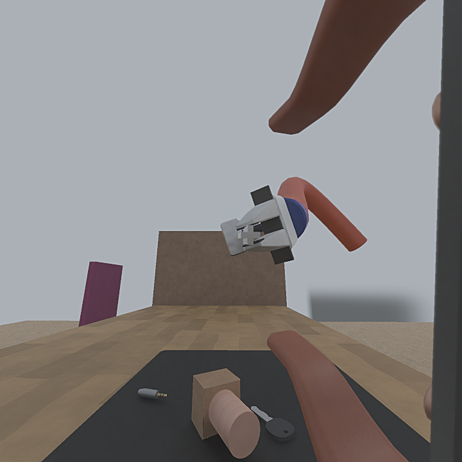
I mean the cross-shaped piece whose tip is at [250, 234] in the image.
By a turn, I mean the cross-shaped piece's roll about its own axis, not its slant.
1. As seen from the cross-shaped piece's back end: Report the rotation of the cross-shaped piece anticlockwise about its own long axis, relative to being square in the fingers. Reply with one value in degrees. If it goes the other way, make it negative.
19

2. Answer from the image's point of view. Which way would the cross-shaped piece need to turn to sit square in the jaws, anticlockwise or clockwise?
anticlockwise

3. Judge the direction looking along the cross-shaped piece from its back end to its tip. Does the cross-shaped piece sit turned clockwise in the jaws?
no

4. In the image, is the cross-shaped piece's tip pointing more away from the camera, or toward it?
toward

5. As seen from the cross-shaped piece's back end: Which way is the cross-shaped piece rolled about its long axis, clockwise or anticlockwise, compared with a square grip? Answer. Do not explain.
anticlockwise
